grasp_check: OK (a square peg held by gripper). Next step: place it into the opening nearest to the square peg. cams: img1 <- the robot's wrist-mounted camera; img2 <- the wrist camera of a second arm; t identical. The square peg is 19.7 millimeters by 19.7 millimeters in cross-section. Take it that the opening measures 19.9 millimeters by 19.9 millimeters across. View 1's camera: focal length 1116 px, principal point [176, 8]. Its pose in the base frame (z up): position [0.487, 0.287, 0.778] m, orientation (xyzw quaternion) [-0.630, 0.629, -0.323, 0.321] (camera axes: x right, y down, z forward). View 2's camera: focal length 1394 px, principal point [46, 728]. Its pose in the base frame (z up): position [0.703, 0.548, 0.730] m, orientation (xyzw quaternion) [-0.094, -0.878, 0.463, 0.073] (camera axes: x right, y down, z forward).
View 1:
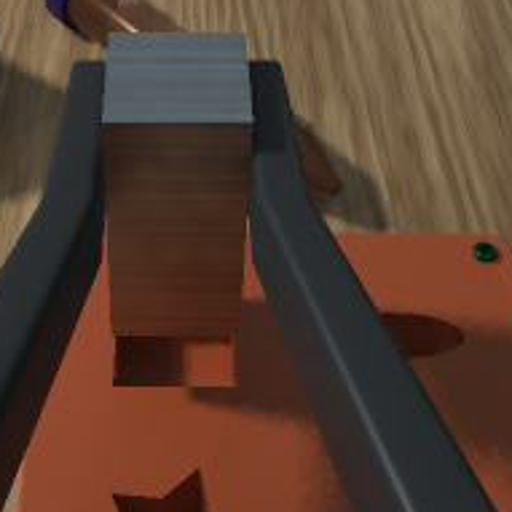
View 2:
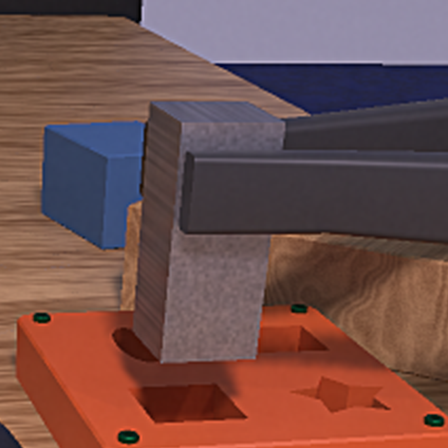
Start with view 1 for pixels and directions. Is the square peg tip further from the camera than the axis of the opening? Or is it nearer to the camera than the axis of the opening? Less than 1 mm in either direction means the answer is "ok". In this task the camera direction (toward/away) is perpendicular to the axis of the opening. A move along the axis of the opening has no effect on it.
ok
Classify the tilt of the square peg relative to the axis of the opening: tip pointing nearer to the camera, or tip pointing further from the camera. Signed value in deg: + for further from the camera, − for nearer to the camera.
0
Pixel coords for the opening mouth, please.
[175, 334]
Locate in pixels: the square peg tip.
[175, 285]
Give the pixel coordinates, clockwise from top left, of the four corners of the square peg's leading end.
[116, 239], [234, 239], [239, 336], [111, 336]
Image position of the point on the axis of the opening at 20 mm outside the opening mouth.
[175, 253]
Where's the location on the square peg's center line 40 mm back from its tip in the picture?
[177, 95]
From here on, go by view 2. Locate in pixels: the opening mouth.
[186, 403]
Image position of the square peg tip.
[192, 344]
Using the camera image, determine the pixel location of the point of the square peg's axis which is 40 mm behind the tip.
[214, 133]
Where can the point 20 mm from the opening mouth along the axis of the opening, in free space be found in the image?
[196, 306]
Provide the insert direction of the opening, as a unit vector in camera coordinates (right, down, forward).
[-0.04, 0.83, 0.56]
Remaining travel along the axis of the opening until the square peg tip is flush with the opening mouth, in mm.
12.4 mm
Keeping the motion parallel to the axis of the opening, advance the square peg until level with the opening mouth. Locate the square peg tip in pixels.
[186, 403]
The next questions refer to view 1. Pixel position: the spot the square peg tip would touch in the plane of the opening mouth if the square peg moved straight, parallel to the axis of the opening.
[175, 334]
